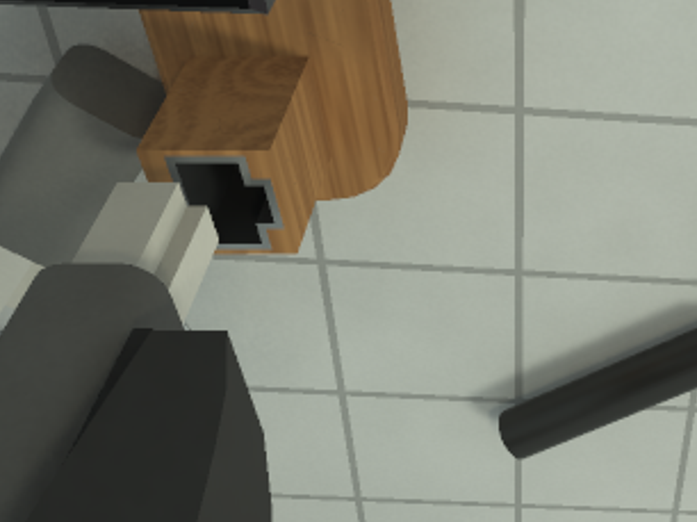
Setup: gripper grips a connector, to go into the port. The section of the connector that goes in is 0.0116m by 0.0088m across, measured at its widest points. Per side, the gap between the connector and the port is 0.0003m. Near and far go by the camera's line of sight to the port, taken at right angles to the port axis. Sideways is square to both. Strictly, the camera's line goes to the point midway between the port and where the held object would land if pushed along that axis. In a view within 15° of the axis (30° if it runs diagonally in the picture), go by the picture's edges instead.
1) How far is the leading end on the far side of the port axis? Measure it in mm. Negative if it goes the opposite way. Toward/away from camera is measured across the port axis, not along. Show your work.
Leading end at x=164, y=222, port at x=219, y=204
Gap along the axis ≈ 7.4 mm
Pushed straight in, it lands at x=184, y=181
Its miss has a component of 6.9 px to the near side
Scale that way ≈ 6.25 px/mm
Offset = 6.9 / 6.25 = 1.1 mm
Answer: -1.1
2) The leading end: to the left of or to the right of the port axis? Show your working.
Leading end at x=164, y=222, port at x=219, y=204
Gap along the axis ≈ 7.4 mm
Pushed straight in, it lands at x=184, y=181
Its miss has a component of 41.5 px left
Scale that way ≈ 9.16 px/mm
Offset = 41.5 / 9.16 = 4.5 mm
Answer: left
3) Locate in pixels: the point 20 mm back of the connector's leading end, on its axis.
x=99, y=352
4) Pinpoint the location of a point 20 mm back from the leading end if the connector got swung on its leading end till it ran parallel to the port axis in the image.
x=99, y=352
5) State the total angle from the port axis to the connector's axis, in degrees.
0 deg
